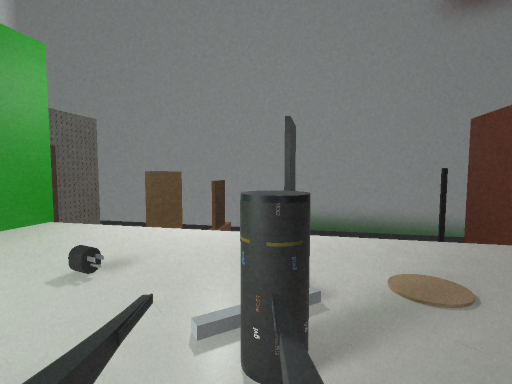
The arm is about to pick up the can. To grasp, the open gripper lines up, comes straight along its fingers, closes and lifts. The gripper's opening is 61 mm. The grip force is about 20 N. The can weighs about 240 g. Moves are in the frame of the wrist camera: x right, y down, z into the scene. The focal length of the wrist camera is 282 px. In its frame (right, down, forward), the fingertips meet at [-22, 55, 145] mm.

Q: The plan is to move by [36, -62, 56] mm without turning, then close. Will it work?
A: No

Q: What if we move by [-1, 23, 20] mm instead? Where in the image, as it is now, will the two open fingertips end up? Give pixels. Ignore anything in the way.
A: [163, 324] and [267, 324]

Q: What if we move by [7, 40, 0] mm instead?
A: [165, 376] and [284, 377]
